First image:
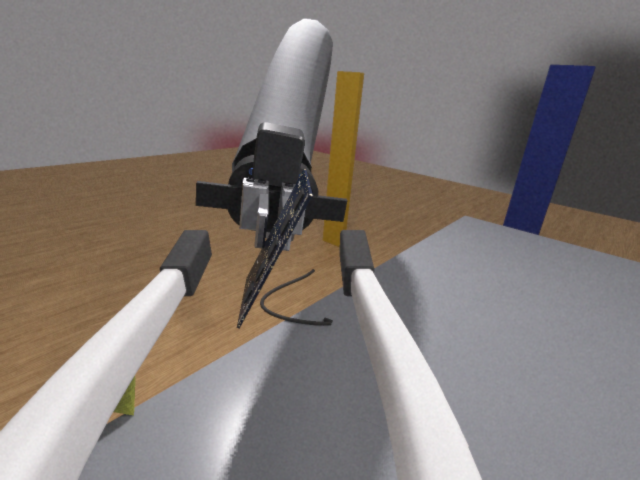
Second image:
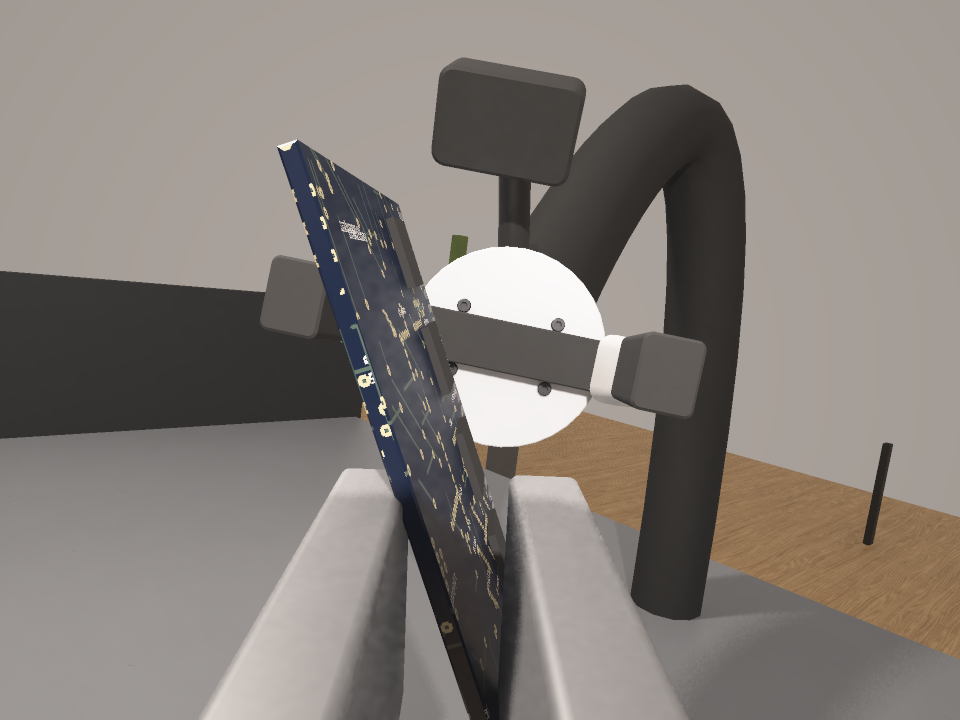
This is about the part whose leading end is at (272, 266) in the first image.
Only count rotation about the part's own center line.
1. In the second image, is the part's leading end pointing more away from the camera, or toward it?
away
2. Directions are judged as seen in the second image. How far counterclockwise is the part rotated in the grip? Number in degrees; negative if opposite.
+20
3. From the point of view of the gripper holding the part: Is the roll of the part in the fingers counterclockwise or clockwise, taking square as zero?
counterclockwise
